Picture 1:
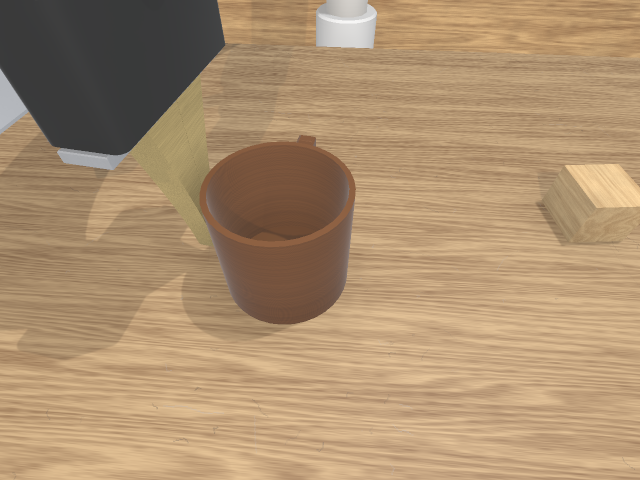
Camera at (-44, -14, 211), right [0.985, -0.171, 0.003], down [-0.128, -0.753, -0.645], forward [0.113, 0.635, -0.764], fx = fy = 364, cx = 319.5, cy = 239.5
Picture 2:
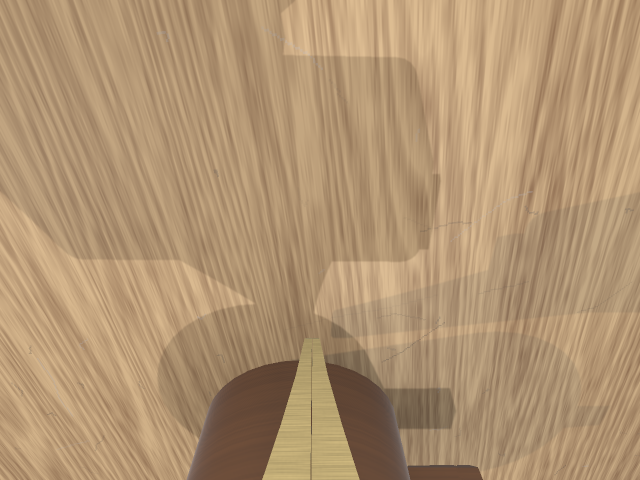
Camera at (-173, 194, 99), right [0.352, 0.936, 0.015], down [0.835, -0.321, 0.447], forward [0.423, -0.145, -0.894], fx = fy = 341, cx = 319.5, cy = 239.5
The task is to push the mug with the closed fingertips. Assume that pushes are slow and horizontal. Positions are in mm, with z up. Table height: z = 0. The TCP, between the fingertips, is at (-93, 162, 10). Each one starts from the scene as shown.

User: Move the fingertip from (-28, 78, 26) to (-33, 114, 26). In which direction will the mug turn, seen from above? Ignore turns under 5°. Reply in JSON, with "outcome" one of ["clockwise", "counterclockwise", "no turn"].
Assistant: {"outcome": "no turn"}

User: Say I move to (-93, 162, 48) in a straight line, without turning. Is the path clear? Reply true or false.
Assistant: true

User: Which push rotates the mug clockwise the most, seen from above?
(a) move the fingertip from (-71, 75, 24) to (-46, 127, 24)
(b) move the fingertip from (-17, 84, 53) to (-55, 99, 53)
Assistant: (b)

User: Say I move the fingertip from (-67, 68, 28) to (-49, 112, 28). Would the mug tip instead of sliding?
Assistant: No

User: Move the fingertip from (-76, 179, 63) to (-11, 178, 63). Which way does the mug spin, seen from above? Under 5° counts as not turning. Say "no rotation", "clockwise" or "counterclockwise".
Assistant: clockwise

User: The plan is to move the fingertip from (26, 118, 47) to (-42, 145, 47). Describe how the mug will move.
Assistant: It slides along with almost no turn.

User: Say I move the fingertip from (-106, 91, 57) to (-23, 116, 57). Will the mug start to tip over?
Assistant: No

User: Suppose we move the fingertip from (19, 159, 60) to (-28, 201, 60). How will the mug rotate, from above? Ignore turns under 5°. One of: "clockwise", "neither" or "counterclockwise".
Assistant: counterclockwise

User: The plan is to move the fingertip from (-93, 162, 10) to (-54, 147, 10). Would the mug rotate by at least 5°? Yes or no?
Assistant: No

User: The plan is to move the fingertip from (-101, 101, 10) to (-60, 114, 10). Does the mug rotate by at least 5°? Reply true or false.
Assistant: true

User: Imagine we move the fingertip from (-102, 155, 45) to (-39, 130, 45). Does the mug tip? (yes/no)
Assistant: no
